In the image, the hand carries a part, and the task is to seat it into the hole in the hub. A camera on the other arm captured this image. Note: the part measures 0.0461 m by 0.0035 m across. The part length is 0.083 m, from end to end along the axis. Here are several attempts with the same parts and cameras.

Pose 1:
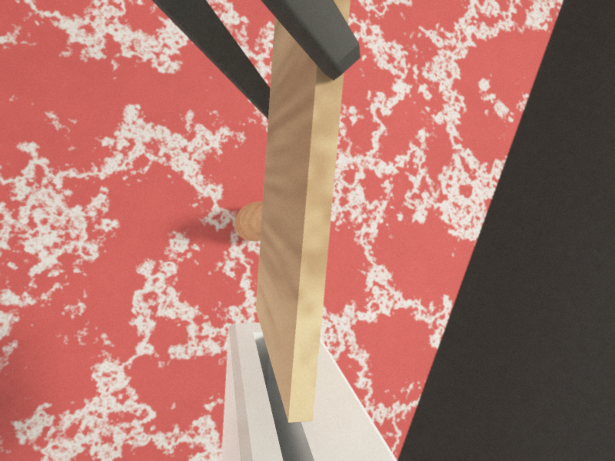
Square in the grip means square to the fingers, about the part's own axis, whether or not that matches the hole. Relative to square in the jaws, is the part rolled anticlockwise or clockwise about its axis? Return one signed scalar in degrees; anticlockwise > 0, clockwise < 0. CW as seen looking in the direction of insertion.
0

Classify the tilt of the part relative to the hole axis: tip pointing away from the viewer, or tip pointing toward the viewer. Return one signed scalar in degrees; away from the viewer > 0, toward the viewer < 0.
0
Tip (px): (276, 350)

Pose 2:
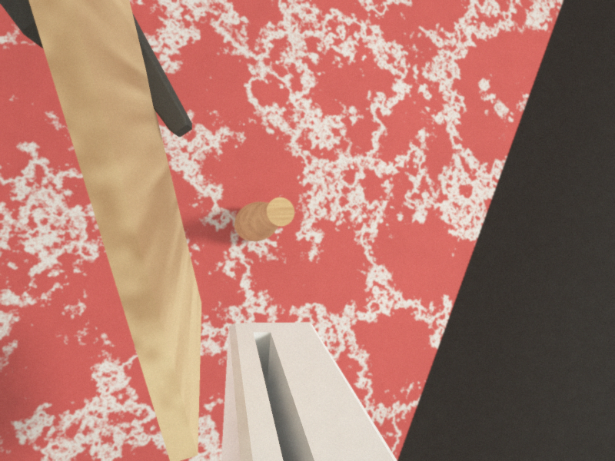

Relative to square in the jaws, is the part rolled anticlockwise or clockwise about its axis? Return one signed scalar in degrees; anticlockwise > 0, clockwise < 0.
14

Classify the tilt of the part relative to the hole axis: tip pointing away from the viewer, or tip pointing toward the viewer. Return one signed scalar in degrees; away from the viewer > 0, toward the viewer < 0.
8
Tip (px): (190, 360)

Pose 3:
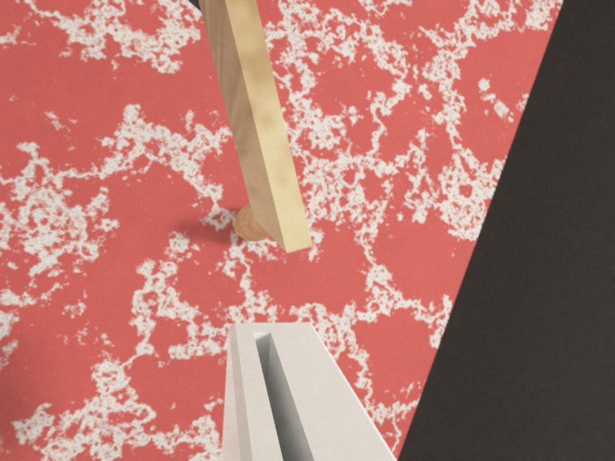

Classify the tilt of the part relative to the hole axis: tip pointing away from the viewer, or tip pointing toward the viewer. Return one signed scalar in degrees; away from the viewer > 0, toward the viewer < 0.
2
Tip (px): (274, 228)

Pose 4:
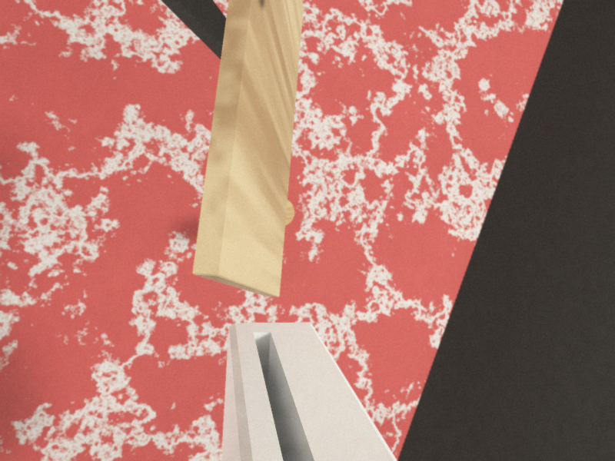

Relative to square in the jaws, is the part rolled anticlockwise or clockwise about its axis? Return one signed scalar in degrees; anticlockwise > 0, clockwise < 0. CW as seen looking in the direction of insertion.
-20

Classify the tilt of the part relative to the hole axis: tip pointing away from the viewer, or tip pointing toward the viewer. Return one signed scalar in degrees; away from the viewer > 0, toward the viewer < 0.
-20
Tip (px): (248, 289)

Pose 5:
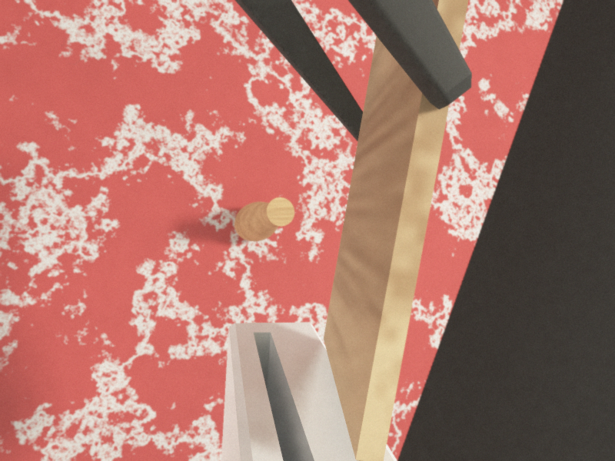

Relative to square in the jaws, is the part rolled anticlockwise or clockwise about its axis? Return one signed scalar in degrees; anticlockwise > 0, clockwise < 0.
0

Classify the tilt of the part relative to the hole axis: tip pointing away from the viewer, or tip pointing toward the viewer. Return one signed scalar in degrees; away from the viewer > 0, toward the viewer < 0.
-5
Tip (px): (343, 382)

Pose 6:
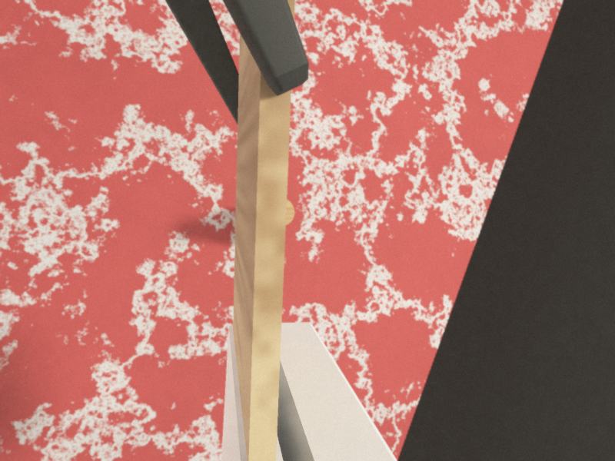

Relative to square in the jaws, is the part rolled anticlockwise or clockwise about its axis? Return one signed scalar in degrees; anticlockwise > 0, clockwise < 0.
0

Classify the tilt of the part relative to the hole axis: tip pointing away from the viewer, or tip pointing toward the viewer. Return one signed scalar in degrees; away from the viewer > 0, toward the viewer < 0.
0
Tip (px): (247, 379)

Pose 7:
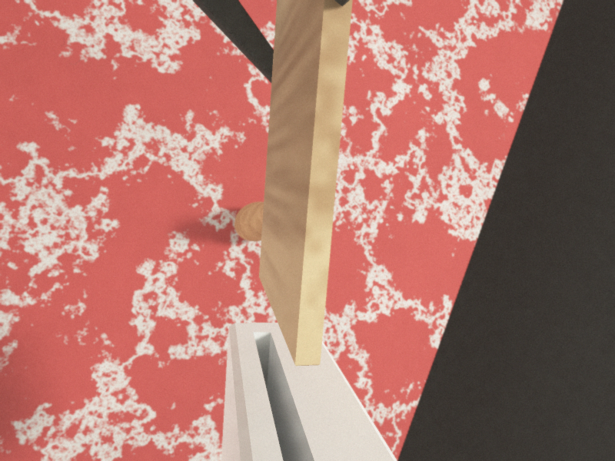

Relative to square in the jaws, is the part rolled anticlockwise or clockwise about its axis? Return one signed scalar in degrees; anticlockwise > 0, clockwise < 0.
0

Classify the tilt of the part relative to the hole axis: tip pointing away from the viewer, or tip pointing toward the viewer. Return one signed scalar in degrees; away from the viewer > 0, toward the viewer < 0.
0
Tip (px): (280, 308)
